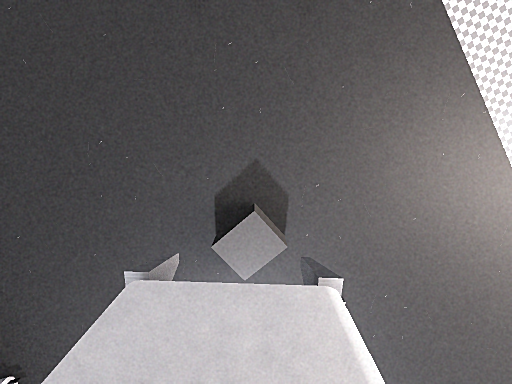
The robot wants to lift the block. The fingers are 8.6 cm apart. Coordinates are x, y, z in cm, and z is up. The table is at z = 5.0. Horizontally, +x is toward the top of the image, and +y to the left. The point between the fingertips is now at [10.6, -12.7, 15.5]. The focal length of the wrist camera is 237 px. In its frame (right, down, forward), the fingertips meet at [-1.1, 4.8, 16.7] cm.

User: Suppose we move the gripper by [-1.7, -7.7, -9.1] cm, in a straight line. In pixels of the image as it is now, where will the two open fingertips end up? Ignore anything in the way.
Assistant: [277, 229] and [355, 232]

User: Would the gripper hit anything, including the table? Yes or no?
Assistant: Yes

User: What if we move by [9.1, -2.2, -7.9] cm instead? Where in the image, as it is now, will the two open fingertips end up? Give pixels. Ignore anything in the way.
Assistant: [222, 126] and [313, 129]

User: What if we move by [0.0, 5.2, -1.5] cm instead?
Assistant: [118, 247] and [229, 250]

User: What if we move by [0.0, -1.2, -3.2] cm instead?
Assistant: [205, 238] and [308, 241]
